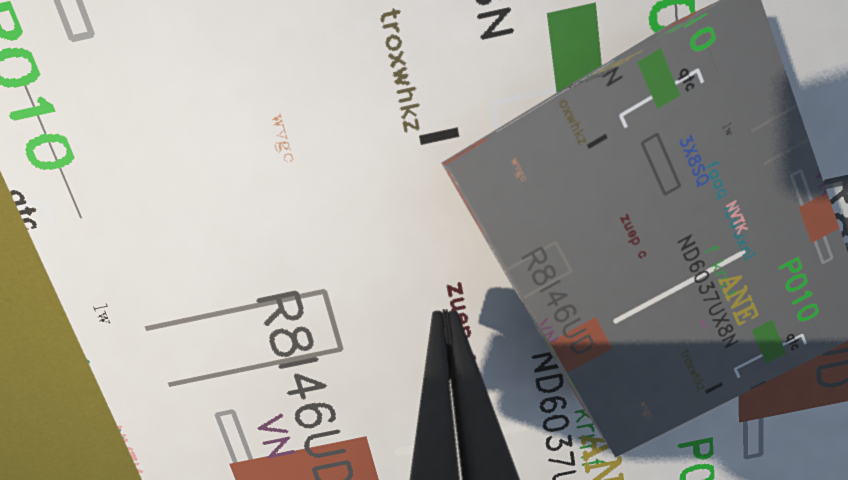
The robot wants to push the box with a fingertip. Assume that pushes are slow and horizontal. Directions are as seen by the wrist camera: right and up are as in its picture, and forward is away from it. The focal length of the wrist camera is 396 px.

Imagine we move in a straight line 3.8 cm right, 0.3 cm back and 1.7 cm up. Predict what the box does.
It slides along with almost no turn.

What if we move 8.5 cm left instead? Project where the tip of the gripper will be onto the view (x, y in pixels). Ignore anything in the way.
[179, 326]

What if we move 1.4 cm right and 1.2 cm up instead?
[486, 290]

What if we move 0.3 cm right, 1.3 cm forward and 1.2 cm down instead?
[450, 352]
